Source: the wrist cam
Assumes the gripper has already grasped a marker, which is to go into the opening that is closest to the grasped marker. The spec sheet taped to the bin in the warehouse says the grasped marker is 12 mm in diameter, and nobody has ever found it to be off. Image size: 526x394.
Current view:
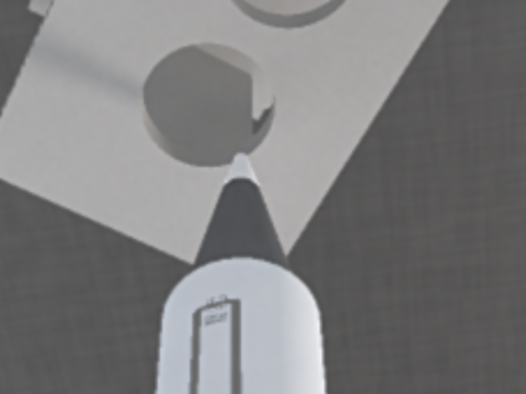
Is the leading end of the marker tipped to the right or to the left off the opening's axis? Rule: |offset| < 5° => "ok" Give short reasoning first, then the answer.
Leading end at [240, 159]
30 mm back along its center line: [240, 344]
If it were straight, that would be at [240, 344]
The difference has a component of 0.0 px to the right
At about 13.28 px/mm, that's 0.0 / 13.28 = 0.0 mm
Its rear end leans asin(0.0 / 30) = 0° that way
=> ok

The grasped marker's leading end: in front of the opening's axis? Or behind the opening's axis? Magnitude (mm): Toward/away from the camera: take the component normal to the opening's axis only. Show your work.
Leading end at [240, 159], opening at [207, 107]
Gap along the axis ≈ 4.2 mm
Pushed straight in, it lands at [240, 138]
Its miss has a component of 31.0 px away from the viewer
Scale that way ≈ 9.75 px/mm
Offset = 31.0 / 9.75 = 3.2 mm
=> 3.2 mm behind
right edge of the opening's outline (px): [274, 108]
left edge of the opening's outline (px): [140, 105]
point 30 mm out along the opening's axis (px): [200, 278]
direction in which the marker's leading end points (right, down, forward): [0.00, -0.60, 0.80]
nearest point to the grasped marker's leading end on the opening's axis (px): [206, 126]
